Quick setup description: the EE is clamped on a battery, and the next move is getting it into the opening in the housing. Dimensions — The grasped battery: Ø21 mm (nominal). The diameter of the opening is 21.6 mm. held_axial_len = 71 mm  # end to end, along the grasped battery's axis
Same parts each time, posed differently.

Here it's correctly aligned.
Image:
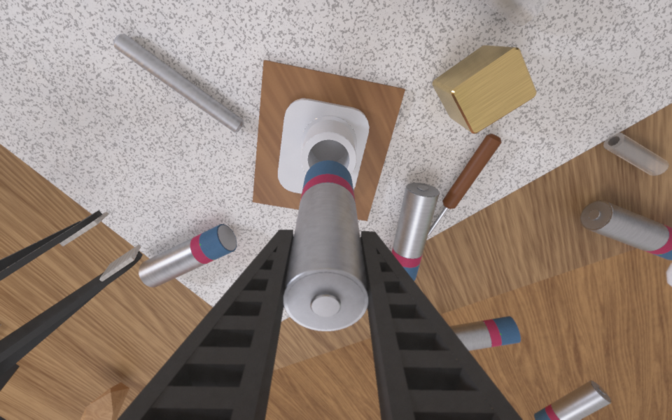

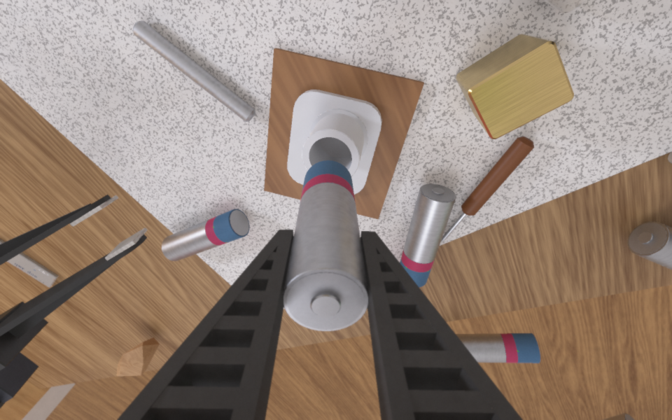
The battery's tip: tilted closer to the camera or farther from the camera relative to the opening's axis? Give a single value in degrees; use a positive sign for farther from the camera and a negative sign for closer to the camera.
7
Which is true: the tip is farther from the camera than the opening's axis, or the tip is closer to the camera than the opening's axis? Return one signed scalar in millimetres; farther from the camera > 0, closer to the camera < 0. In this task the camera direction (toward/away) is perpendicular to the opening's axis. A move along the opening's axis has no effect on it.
0.6
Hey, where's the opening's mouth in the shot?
(330, 158)
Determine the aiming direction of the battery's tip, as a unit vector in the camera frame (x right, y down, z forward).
[0.00, -0.48, 0.88]
